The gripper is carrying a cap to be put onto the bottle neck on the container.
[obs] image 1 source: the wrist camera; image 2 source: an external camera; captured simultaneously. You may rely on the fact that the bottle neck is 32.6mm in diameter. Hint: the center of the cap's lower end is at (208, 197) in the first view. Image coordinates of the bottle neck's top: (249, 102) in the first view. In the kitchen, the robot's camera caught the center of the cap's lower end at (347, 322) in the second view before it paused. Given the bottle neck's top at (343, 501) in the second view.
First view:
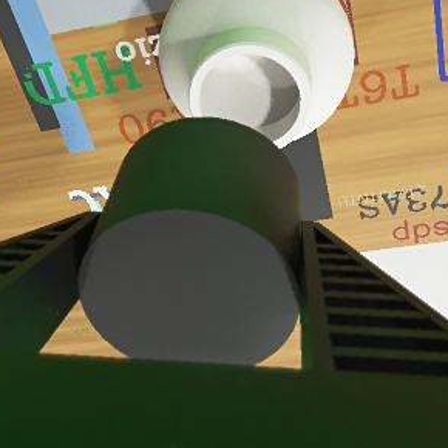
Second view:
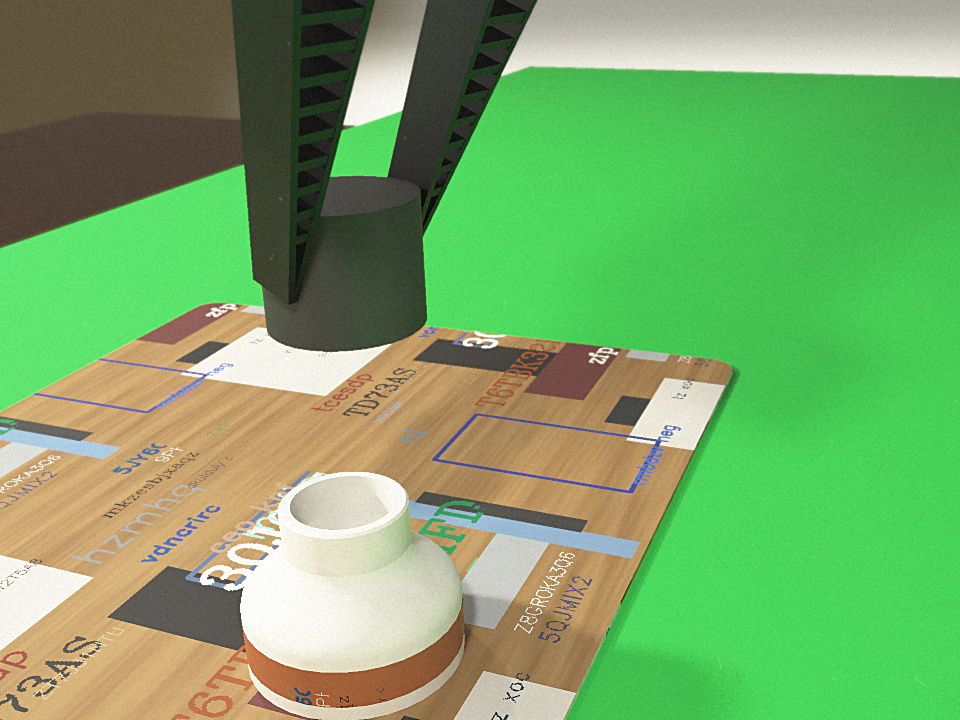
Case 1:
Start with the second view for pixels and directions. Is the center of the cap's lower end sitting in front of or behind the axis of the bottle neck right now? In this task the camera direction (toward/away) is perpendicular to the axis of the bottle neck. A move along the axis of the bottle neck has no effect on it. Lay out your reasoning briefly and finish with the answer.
The second view: leading end at (347, 322), bottle neck at (343, 501)
The first view: leading end at (208, 197), bottle neck at (249, 102)
Let g be the gap along the axis, d the offset away from the second view's camera, and s the offset to the right in the second view
s ≈ 4.9 mm
In the second view it looks 41.7 mm out along the axis: 0.87 g + 0.49 d - 0.01 s = 41.7
In the first view it looks -5.6 mm across the axis (right is positive): -0.63 d - 0.78 s = -5.6
Solving: g = 46.4 mm, d = 2.8 mm
So: behind
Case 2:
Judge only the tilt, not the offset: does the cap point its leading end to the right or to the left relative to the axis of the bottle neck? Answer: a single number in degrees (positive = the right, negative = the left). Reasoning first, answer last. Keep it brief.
Leading end at (347, 322)
30 mm back along its center line: (336, 197)
If it were straight, that would be at (336, 197)
The difference has a component of 0.0 px to the left
At about 4.47 px/mm, that's 0.0 / 4.47 = 0.0 mm
Its tail end leans asin(0.0 / 30) = 0° that way
So: 0
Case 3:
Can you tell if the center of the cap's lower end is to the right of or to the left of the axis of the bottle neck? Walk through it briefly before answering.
Leading end at (347, 322), bottle neck at (343, 501)
Gap along the axis ≈ 46.3 mm
Pushed straight on, it lands at (362, 494)
Its miss has a component of 19.5 px to the right
Scale that way ≈ 4.02 px/mm
Offset = 19.5 / 4.02 = 4.9 mm
So: right
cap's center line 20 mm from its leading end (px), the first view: (196, 260)
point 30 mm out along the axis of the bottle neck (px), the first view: (240, 163)
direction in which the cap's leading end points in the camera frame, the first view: [0.08, -0.57, 0.82]
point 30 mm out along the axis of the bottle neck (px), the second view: (333, 392)
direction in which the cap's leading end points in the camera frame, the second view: [0.03, 0.92, 0.38]
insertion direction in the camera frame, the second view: [0.03, 0.92, 0.38]
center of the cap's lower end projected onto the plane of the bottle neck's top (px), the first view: (228, 96)
